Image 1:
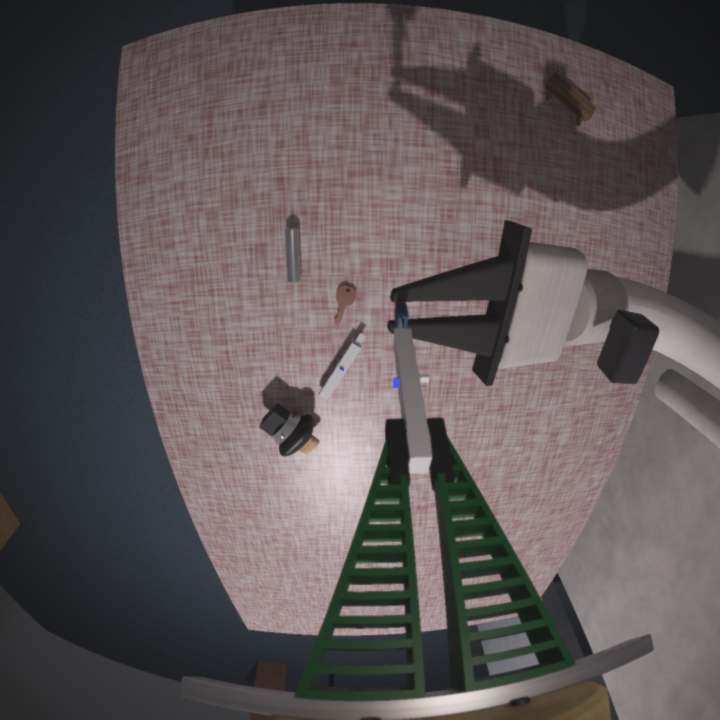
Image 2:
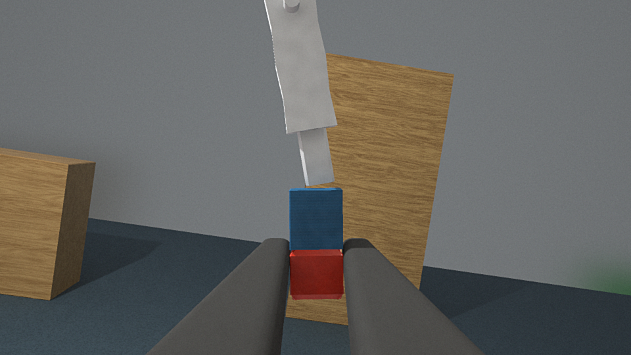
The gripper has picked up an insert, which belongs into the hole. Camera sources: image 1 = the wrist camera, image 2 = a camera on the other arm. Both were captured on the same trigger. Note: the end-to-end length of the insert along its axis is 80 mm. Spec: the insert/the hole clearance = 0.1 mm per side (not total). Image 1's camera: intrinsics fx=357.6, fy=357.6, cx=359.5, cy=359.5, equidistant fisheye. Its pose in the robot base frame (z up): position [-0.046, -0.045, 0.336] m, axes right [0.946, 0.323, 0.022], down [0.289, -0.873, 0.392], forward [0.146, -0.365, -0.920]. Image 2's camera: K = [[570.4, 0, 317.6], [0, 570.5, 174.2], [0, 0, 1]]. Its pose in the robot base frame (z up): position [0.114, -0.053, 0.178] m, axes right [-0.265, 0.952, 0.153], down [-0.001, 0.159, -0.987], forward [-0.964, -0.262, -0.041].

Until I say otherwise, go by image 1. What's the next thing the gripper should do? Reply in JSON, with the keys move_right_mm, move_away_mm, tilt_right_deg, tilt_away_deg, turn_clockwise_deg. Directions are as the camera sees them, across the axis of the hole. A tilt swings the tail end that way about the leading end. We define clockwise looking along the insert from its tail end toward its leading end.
{"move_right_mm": 1.1, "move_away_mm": 1.4, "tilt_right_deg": 0, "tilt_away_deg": -9, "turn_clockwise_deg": 2}
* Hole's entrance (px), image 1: [402, 324]
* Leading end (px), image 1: [399, 322]
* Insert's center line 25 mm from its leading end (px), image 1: [404, 356]
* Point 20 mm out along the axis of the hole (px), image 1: [405, 344]
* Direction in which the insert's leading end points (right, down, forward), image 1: [0.00, -0.66, 0.75]
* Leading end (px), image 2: [320, 183]
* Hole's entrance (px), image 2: [315, 188]
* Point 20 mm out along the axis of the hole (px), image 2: [314, 96]
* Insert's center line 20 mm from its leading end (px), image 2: [305, 94]
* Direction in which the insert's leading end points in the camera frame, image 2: [0.17, 0.99, 0.04]
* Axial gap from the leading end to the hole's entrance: 0.9 mm
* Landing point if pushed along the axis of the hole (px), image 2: [320, 188]
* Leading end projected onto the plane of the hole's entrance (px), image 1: [399, 321]

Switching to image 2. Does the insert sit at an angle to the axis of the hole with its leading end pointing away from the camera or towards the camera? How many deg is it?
2.4° away

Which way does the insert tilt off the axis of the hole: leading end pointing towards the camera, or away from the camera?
Away
